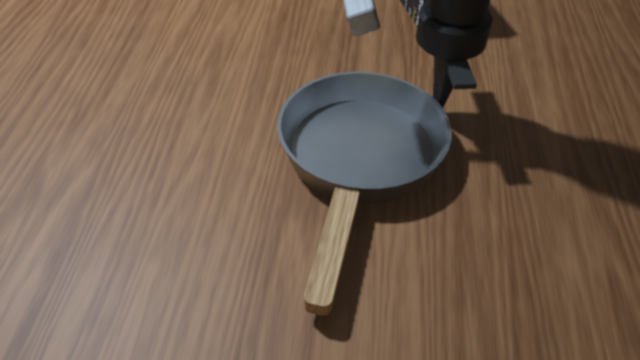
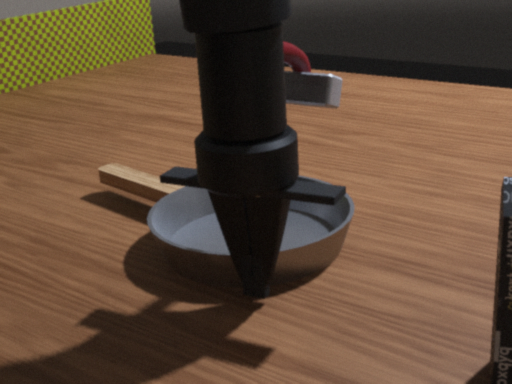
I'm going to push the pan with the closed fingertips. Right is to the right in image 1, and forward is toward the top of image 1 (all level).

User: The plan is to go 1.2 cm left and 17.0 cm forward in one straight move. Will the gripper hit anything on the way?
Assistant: Yes.
